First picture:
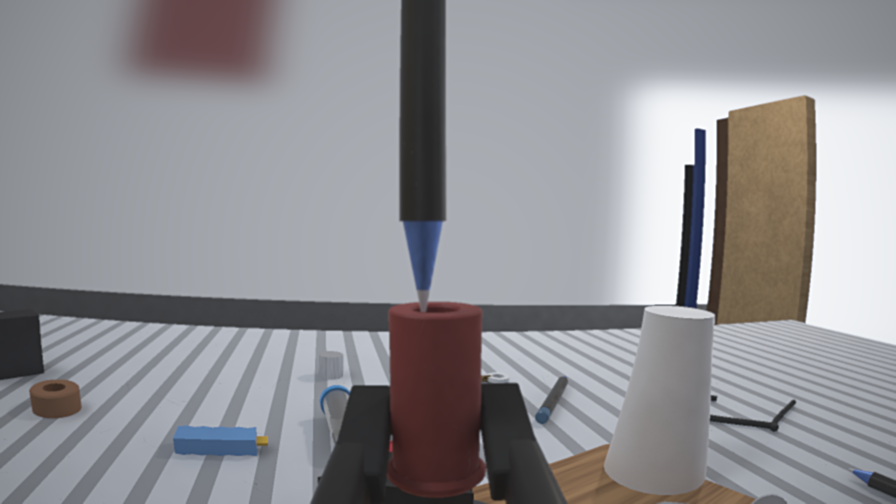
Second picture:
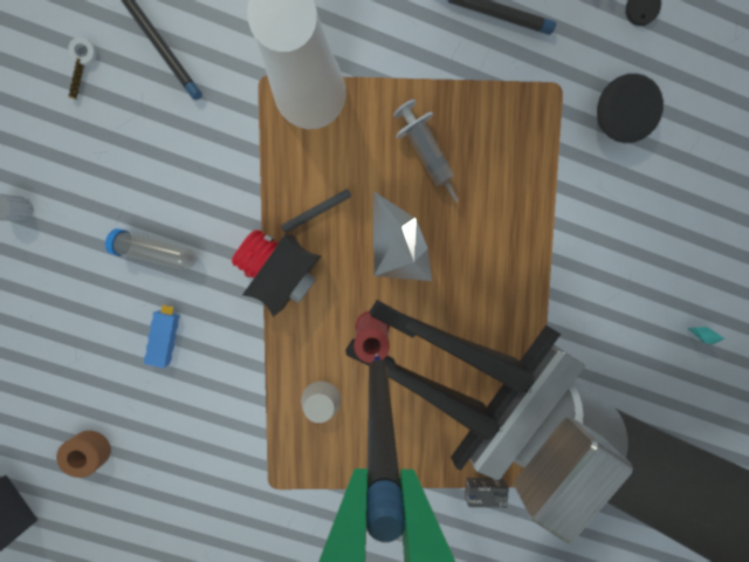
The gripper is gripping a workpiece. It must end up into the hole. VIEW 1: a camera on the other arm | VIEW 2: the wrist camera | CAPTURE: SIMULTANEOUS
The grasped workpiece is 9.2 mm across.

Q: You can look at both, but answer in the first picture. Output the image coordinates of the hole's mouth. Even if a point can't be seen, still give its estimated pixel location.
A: (435,308)
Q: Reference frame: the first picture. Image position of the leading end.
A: (423,311)
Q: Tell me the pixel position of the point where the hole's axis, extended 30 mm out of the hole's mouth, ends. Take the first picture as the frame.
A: (435,163)
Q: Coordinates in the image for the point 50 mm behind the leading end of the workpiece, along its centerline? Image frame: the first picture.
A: (422,61)
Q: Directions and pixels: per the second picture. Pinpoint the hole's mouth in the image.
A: (371,346)
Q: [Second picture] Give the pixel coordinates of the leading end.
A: (377,354)
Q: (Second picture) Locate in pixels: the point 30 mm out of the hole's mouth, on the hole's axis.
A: (371,369)
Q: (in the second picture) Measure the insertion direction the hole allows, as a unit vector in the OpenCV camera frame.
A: [0.00, -0.15, 0.99]
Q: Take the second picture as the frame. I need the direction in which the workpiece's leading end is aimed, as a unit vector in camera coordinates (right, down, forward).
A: [-0.01, -0.16, 0.99]
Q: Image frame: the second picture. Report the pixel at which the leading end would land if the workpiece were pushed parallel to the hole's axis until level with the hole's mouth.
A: (377,354)
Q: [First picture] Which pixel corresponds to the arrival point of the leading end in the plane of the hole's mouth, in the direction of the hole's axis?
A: (423,312)
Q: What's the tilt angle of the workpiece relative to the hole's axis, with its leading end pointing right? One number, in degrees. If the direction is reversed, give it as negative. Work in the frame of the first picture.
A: 0.3
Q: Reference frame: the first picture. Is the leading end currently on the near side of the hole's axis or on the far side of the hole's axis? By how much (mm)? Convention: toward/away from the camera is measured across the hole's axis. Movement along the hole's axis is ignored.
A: near side, 4.8 mm
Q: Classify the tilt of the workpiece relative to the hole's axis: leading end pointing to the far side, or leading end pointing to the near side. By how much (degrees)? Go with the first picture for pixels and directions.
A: far side, 1.1 deg
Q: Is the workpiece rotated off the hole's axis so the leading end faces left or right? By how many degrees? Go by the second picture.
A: left, 0.8 deg
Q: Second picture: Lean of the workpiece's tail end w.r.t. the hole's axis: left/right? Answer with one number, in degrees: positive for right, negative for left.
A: 0.8
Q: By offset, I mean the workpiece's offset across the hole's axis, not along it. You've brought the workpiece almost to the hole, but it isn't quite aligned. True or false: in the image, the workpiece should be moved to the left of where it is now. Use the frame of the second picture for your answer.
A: True
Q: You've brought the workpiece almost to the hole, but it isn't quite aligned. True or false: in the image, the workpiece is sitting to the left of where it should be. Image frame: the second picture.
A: False
